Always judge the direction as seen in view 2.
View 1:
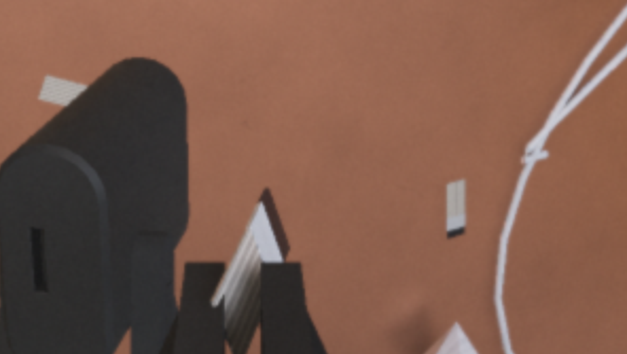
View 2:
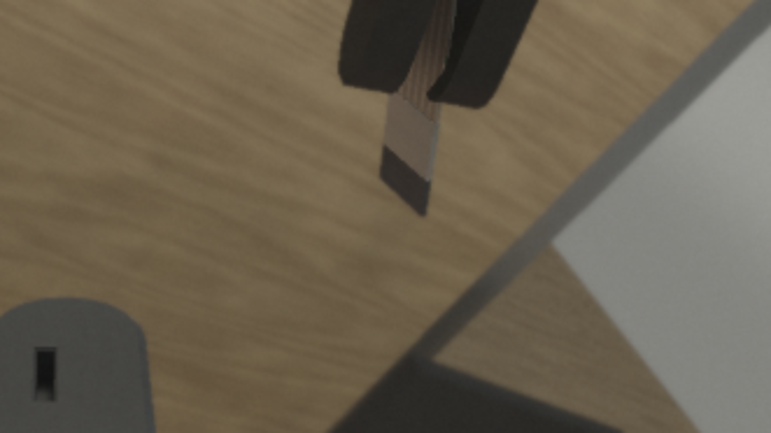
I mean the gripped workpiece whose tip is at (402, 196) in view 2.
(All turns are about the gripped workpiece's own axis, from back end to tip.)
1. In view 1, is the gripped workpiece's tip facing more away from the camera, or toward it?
away
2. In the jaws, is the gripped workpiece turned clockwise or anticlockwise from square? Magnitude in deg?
anticlockwise, 19.1°
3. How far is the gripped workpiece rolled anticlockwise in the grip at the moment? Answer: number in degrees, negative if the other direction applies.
19.1
